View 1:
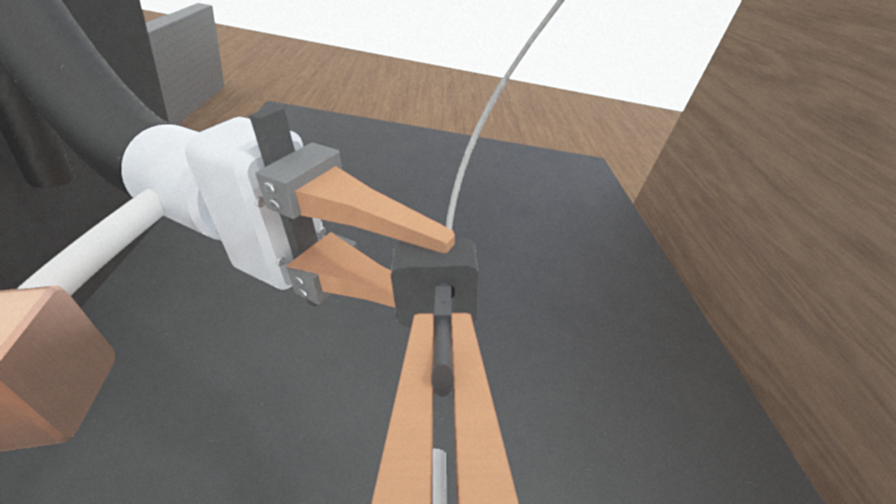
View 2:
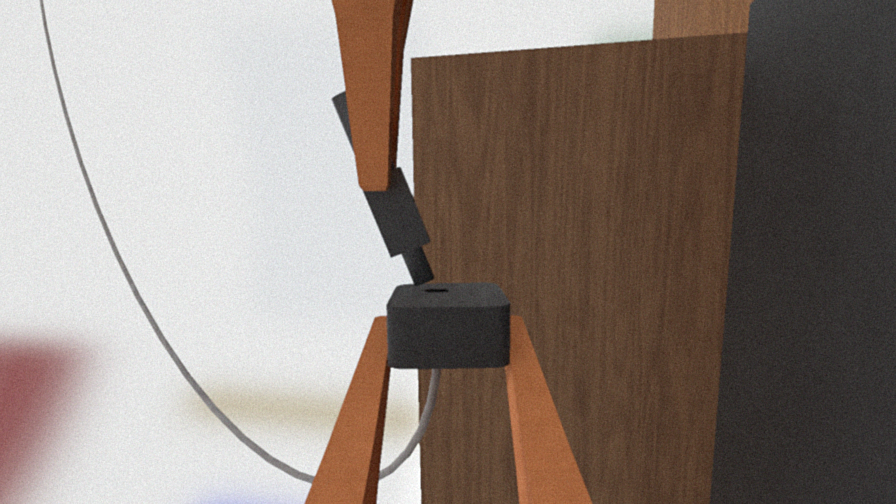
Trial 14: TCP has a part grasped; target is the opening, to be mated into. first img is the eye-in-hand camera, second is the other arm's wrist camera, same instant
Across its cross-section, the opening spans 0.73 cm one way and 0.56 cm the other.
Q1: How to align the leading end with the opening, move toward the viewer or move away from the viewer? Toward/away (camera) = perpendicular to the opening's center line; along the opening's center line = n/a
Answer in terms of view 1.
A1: away

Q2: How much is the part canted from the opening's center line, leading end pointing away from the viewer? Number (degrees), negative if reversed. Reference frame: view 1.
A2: +21

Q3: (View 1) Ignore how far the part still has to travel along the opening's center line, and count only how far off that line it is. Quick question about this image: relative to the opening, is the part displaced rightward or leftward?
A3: It's displaced leftward.

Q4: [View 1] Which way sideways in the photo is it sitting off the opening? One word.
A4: left

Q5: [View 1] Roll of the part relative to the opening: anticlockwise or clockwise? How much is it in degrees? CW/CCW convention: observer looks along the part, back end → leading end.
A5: clockwise, 2 degrees

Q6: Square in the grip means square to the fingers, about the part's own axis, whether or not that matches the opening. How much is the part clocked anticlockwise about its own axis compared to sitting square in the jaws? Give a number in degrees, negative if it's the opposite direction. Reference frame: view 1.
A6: 0

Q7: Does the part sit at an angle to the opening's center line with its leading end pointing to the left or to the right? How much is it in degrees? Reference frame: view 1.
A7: right, 1 degree

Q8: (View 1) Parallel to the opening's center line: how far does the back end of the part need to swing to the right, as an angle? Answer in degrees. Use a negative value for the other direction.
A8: +1
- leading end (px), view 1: (443, 290)
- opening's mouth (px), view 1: (447, 292)
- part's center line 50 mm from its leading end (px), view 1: (442, 365)
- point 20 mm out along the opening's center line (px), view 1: (448, 332)
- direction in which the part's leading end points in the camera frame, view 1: [0.00, -0.31, 0.95]
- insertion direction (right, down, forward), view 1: [-0.02, -0.63, 0.77]
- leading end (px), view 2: (424, 282)
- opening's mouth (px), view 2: (437, 290)
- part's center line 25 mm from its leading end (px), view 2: (391, 201)
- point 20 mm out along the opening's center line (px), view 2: (436, 222)
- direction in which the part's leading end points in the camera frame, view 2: [0.37, 0.92, 0.13]
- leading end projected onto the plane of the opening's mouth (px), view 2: (424, 291)
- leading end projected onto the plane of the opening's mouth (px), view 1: (443, 285)

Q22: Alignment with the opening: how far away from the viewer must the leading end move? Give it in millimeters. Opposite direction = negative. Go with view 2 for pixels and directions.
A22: +1.2

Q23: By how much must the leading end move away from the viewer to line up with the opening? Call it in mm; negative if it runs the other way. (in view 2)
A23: +1.2
